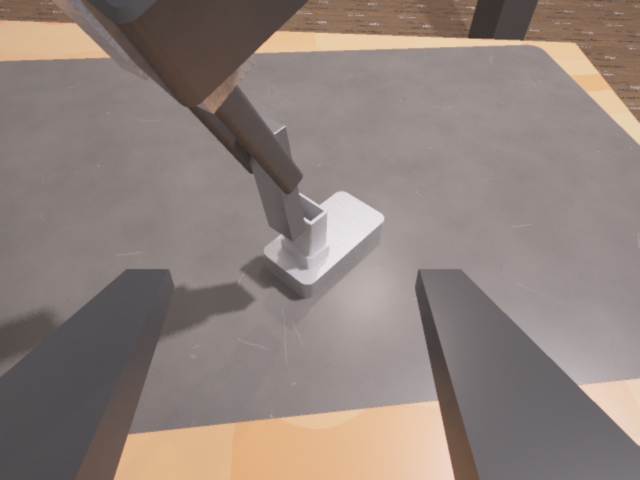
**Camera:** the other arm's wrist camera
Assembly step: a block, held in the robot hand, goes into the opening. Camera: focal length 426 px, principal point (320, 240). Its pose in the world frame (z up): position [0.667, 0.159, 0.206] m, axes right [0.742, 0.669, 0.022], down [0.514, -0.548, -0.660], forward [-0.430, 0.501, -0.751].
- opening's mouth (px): (304, 207)
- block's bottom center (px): (287, 228)
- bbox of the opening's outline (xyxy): [285, 194, 324, 221]
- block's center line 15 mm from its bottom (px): (282, 207)
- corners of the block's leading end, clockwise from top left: (269, 226), (282, 215), (306, 230), (292, 242)
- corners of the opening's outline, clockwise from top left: (285, 204), (299, 194), (324, 210), (310, 221)
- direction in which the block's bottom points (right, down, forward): [0.11, 0.64, 0.76]
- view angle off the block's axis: 43.2°
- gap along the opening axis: 1 mm
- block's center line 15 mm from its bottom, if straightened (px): (286, 206)
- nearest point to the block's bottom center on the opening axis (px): (304, 206)
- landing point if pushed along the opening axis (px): (287, 230)
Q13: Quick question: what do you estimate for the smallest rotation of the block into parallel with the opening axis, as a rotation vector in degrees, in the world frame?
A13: [-6, 5, 0]
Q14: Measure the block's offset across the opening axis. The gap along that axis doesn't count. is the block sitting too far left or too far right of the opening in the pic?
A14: too far left
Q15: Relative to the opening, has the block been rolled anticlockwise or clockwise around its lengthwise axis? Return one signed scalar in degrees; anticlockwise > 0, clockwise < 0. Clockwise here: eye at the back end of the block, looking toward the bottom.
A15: 0.0
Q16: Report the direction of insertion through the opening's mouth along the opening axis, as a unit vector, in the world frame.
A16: [0.00, 0.00, -1.00]
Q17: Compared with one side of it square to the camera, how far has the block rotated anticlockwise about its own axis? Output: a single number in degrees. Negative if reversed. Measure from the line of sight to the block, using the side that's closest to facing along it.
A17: 34.9
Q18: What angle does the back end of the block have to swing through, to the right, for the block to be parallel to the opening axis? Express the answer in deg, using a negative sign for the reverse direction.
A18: 7.5
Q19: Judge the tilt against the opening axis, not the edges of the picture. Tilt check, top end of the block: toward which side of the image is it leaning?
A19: Left
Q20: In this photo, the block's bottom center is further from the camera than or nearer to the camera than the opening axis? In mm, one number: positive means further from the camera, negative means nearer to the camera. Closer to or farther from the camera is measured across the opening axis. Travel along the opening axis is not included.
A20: -16
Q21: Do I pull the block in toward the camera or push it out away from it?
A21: Push it out away from the camera, 16 mm.
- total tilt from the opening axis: 7.5°
